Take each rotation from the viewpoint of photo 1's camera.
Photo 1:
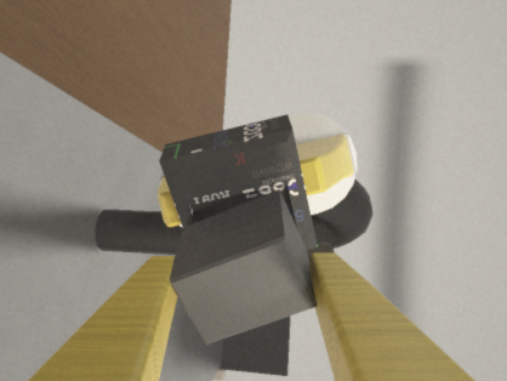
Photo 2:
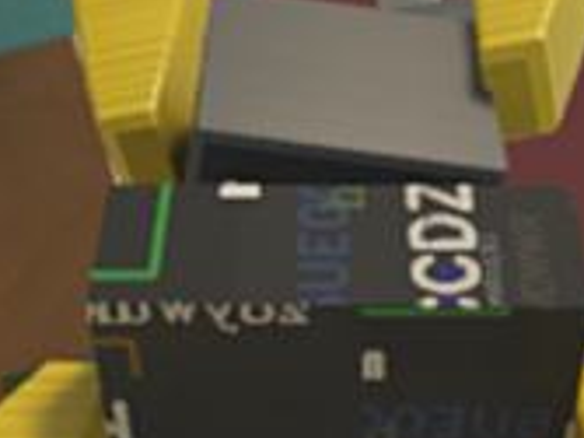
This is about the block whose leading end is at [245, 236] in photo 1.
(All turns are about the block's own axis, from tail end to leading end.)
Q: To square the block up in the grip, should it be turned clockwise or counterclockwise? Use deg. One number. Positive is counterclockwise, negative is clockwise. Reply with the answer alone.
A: -23
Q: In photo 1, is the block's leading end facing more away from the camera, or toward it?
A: away
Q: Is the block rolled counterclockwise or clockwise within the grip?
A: counterclockwise
